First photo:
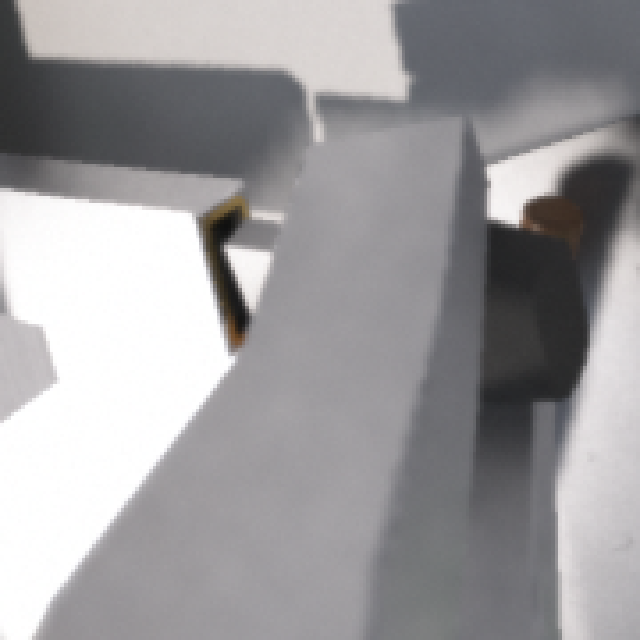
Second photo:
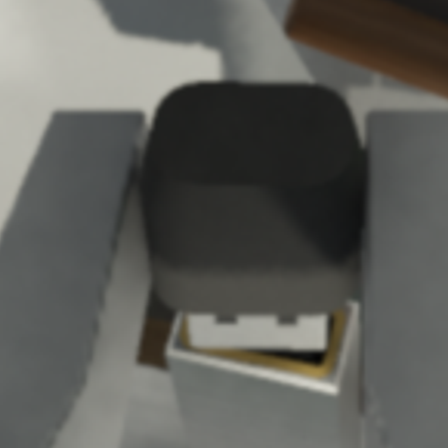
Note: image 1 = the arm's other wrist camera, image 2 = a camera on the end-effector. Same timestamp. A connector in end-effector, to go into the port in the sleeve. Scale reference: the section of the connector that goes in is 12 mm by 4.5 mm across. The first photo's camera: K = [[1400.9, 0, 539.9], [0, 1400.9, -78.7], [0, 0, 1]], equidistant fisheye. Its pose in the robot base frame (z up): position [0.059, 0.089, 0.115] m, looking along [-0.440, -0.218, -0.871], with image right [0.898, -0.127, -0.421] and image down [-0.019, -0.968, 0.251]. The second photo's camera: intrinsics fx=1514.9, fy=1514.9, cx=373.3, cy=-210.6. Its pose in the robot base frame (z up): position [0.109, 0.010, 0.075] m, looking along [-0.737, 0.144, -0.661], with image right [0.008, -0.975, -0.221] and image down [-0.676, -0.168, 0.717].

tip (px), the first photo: [253, 278]
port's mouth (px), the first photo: [238, 271]
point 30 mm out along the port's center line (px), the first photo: [510, 306]
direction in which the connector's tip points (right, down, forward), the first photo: [-0.91, 0.00, 0.40]
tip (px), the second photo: [259, 324]
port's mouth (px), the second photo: [262, 326]
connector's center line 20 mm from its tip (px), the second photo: [255, 214]
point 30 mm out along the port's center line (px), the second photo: [241, 163]
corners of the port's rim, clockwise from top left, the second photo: [205, 286], [336, 315], [323, 368], [188, 338]
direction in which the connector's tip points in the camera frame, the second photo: [-0.04, 0.70, 0.72]
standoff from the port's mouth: 2.5 mm
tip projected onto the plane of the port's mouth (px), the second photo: [260, 336]
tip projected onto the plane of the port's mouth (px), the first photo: [232, 275]

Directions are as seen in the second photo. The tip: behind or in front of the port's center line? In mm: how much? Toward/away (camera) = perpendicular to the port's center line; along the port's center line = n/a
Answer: 0.8 mm in front

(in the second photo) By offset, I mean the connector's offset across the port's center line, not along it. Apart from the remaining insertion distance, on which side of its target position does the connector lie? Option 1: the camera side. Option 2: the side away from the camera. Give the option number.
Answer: 1

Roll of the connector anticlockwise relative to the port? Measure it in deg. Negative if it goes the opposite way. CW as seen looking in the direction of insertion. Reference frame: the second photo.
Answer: 13

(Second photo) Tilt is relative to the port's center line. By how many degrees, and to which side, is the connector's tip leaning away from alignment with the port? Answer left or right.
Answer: 2 degrees, left

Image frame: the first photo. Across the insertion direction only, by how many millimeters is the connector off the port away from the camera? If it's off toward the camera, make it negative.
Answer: -0.7 mm

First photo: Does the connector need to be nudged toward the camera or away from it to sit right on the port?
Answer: Away from it
